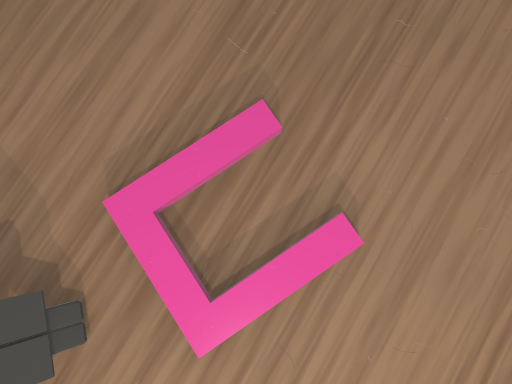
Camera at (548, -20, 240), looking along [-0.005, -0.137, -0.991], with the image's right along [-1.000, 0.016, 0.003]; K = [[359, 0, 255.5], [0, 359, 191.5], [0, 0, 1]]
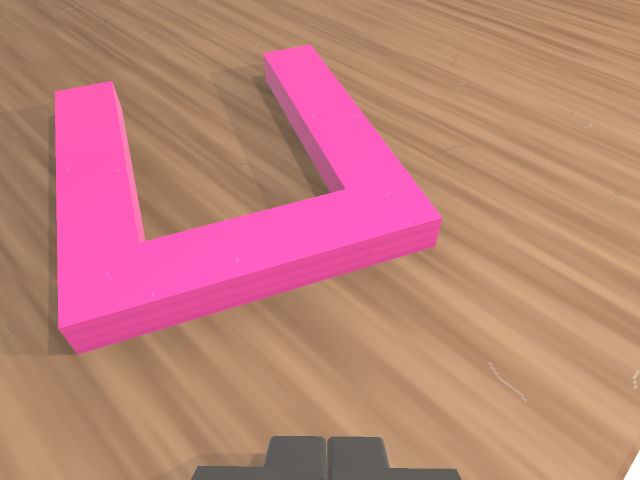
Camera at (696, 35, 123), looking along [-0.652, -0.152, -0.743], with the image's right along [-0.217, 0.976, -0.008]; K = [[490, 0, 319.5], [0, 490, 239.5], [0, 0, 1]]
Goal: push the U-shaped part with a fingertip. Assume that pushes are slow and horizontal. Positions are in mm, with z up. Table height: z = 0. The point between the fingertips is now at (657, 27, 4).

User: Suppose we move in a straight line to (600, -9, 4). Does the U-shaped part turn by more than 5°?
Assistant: No.

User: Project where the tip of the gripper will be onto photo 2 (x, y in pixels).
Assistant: (251, 249)

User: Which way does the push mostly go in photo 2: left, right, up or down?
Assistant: up

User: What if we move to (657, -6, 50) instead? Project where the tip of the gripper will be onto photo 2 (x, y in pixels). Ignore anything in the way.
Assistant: (142, 324)

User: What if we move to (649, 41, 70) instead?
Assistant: (433, 257)
